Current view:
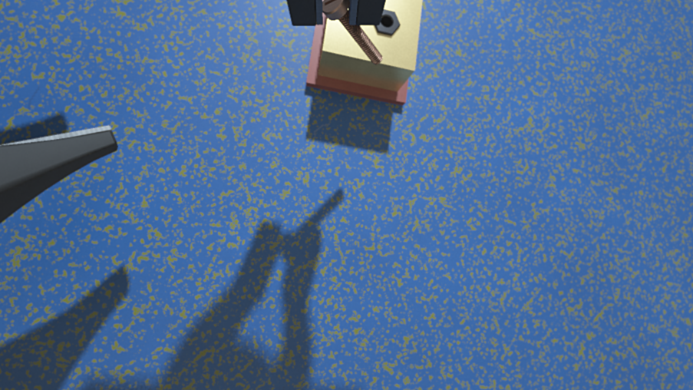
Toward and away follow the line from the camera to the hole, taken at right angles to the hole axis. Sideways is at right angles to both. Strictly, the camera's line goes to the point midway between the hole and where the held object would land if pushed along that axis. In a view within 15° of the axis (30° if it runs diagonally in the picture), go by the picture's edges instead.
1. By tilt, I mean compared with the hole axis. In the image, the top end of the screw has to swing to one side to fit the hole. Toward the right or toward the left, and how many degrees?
Toward the right, 41°
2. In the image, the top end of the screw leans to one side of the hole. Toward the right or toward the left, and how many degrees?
Toward the left, 41°
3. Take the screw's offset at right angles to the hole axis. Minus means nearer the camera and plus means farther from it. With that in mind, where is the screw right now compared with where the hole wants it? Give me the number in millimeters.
-29 mm
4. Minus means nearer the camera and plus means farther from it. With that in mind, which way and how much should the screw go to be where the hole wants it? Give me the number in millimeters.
+29 mm
